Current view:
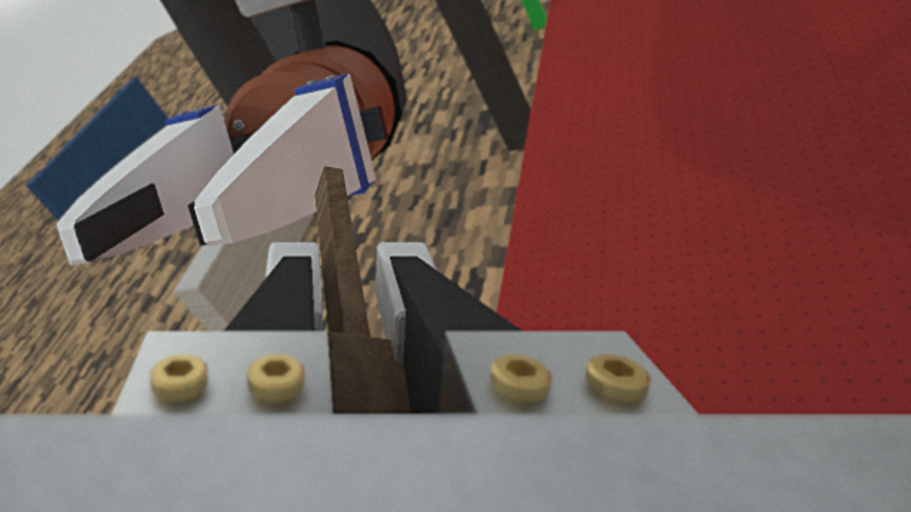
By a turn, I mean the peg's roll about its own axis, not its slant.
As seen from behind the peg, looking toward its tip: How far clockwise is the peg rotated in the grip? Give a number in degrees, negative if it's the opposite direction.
14
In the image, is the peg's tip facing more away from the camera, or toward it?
away
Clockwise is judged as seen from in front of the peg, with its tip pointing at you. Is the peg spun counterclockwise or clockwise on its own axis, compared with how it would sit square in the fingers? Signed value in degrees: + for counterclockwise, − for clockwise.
14
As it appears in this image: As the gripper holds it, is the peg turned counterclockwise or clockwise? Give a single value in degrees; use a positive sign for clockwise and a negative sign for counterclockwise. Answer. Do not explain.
14
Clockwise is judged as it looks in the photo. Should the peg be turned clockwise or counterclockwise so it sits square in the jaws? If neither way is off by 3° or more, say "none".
counterclockwise
